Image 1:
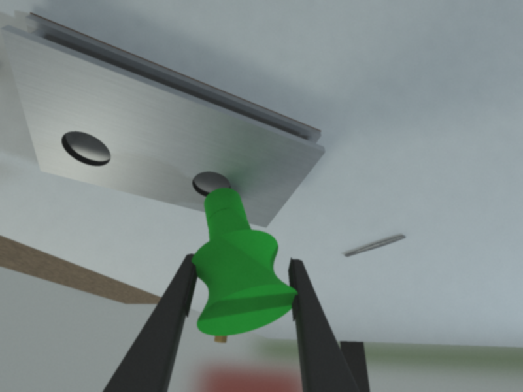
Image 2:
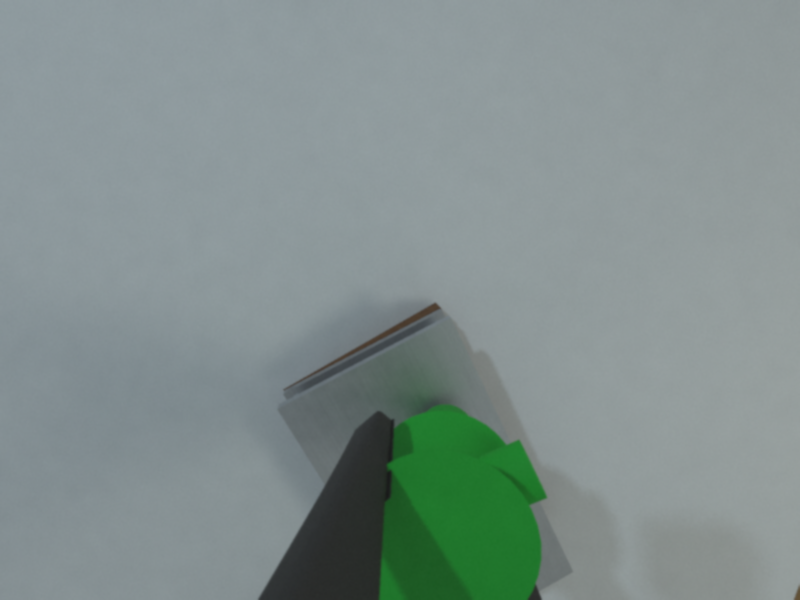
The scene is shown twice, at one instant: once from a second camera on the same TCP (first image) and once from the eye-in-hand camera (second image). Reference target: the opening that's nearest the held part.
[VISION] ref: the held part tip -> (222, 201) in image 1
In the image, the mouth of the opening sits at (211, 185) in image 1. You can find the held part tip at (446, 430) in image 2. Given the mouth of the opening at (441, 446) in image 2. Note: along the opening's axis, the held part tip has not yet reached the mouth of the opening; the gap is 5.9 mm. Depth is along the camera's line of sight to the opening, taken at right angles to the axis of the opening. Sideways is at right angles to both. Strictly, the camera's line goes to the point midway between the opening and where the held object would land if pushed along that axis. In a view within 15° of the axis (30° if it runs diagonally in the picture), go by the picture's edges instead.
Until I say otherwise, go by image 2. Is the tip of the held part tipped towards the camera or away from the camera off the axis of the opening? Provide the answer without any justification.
away

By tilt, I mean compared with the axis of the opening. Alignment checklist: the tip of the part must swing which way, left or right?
left

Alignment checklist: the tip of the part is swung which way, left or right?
right

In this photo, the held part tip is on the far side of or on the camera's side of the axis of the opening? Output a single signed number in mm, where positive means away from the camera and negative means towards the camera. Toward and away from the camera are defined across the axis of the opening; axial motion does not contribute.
-10.0
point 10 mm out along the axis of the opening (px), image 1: (209, 196)
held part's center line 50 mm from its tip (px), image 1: (237, 263)
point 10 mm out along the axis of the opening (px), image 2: (446, 459)
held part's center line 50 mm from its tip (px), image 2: (443, 488)
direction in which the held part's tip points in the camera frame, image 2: [0.12, -0.05, 0.99]
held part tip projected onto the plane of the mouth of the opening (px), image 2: (443, 424)
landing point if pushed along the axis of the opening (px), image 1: (223, 194)

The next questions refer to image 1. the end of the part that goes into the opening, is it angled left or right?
left

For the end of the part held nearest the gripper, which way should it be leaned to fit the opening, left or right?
left
